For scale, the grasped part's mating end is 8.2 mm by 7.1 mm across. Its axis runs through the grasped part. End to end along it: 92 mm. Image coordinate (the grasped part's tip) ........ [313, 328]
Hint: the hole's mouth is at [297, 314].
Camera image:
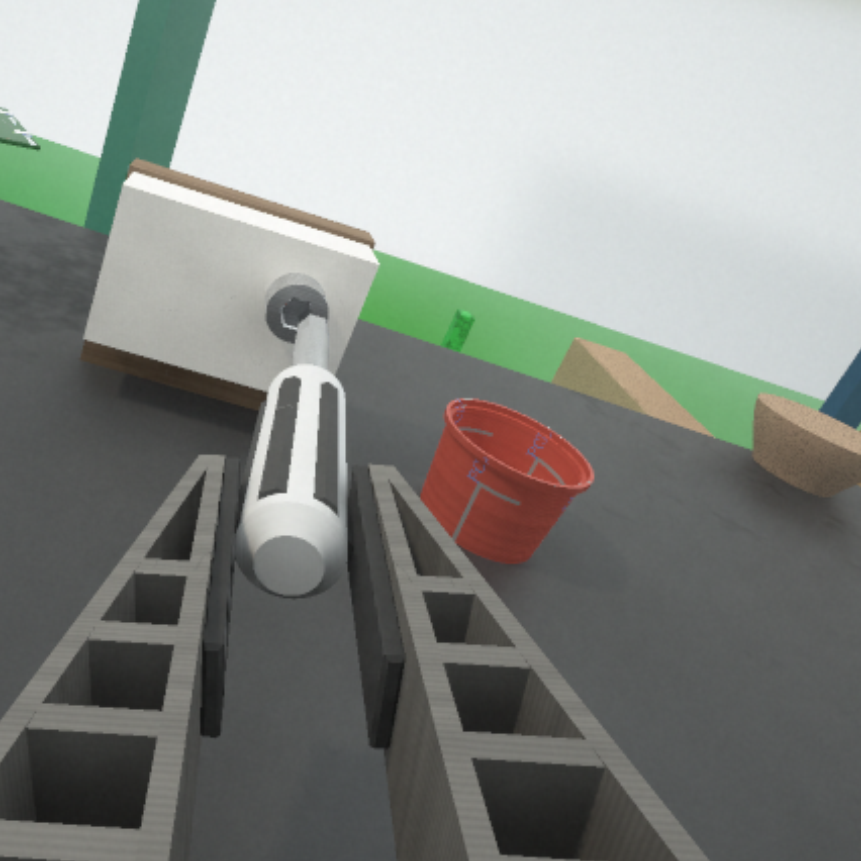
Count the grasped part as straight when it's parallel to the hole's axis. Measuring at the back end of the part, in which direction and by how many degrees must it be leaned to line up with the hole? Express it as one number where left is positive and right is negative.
-6°
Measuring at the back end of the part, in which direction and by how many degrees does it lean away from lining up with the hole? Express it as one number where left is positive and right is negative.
+6°
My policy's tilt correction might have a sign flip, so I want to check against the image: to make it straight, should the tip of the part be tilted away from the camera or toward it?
The tip should be tilted toward the camera.
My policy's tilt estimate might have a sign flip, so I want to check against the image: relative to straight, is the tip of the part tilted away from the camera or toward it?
The tip is tilted away from the camera.
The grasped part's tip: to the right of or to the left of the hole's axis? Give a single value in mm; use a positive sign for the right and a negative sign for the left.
3.6
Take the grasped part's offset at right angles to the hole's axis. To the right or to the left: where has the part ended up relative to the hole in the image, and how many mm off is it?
To the right, 3.6 mm
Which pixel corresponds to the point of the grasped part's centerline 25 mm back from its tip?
[309, 366]
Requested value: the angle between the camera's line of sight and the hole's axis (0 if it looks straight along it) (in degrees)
22 deg
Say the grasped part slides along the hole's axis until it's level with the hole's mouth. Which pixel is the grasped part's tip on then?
[310, 313]
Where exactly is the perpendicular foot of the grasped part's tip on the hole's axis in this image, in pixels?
[299, 329]
